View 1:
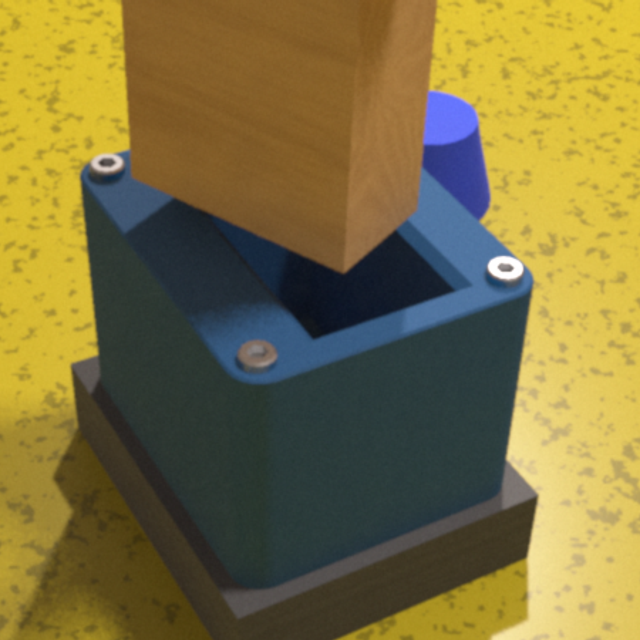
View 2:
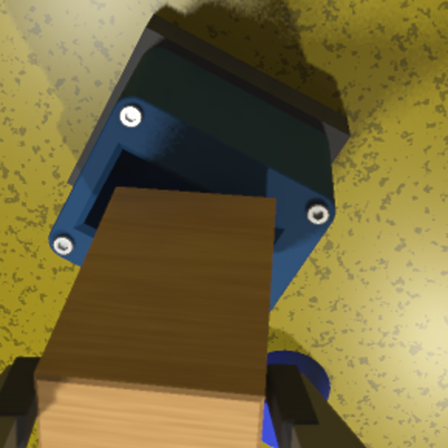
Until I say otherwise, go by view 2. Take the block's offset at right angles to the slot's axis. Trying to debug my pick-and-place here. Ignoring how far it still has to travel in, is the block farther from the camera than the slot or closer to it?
Closer
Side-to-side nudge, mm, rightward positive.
-5 mm
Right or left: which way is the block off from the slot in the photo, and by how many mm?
Right, 5 mm
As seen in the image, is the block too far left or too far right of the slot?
Too far right
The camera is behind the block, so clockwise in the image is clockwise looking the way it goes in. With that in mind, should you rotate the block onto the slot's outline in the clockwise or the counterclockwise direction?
Rotate it in the clockwise direction.
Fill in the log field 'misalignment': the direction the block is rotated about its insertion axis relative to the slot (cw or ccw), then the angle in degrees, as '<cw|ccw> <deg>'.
ccw 26
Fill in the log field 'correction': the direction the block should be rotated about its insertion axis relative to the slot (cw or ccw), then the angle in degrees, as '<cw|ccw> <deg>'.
cw 26
